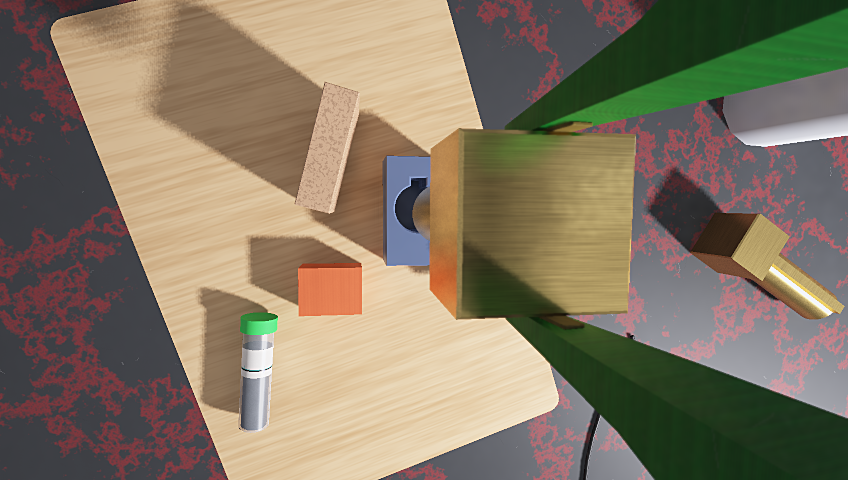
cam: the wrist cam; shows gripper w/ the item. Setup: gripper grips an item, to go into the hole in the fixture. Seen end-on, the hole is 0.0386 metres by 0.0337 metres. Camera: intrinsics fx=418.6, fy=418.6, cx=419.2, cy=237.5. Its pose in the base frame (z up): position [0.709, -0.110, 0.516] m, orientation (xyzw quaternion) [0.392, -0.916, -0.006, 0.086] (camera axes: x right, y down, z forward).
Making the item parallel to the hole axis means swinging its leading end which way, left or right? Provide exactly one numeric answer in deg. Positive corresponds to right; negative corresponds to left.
0

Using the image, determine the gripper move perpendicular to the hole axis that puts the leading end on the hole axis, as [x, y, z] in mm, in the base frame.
[0.9, -1.8, 0.0]

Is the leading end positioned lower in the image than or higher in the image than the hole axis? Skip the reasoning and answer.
Lower

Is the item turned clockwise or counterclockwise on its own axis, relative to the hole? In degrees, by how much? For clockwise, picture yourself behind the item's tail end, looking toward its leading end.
0°

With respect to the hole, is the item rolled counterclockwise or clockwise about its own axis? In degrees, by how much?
0°

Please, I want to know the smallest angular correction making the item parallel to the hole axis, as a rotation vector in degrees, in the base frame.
[0, 0, 0]

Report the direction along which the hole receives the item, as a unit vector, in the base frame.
[0.00, 0.00, -1.00]

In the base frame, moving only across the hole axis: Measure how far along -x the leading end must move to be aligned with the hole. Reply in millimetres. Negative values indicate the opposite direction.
-1
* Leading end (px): (442, 213)
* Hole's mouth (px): (418, 208)
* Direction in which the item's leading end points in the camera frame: [-0.15, -0.08, 0.98]
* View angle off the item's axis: 12°
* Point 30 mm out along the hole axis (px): (425, 208)
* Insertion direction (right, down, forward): [-0.15, -0.08, 0.99]

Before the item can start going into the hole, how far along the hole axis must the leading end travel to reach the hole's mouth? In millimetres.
Unclear when looking along the axis: roughly 68 to 99 mm. A look from the side would settle it.
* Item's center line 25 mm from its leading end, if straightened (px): (453, 215)
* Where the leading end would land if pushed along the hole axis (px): (417, 211)
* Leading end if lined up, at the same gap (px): (443, 210)
